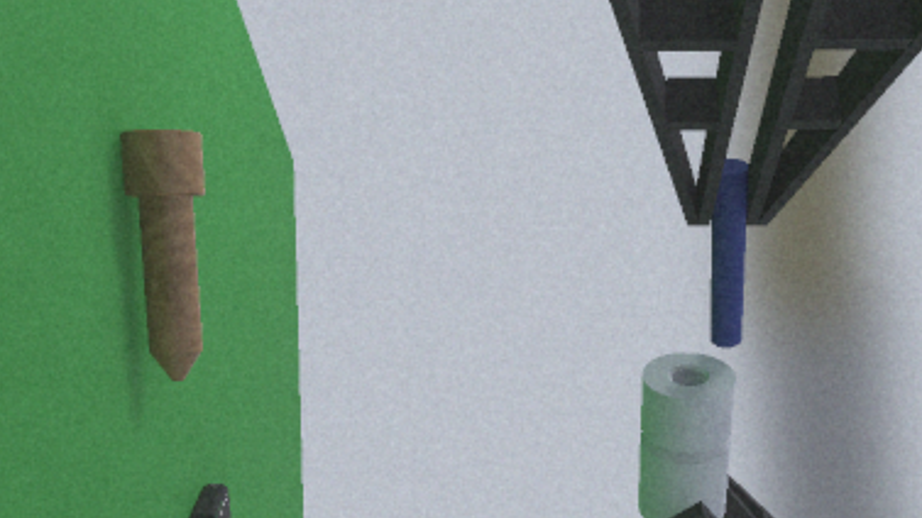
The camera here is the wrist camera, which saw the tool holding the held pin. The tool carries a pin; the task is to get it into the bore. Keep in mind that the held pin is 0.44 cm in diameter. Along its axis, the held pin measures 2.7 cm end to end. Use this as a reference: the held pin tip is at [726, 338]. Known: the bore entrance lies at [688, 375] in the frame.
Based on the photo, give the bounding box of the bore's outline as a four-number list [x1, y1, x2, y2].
[671, 366, 706, 384]
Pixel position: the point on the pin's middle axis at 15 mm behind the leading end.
[728, 246]
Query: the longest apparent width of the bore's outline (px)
35
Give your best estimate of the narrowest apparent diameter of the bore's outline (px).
18
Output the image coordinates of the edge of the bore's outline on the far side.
[689, 366]
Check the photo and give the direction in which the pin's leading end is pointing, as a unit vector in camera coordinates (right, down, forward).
[0.07, 0.78, 0.62]
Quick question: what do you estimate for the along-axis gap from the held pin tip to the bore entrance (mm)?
1.5
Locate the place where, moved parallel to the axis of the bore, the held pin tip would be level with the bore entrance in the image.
[725, 347]
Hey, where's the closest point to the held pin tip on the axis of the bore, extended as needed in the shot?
[689, 365]
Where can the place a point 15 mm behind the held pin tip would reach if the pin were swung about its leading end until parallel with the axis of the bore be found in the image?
[733, 239]
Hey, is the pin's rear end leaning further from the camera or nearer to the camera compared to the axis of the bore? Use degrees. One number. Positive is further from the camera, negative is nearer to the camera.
-9
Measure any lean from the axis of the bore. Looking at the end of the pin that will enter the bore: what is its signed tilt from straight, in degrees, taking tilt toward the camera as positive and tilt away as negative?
-9°
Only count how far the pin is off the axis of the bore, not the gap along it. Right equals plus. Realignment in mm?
-4.7 mm
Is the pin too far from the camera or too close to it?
Too far from the camera, by 8.4 mm.
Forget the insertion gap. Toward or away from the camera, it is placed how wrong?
Too far away from the camera
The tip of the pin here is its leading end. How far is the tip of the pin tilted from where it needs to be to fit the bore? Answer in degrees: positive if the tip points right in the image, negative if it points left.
+2°
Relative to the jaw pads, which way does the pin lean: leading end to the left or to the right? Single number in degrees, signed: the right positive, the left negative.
4
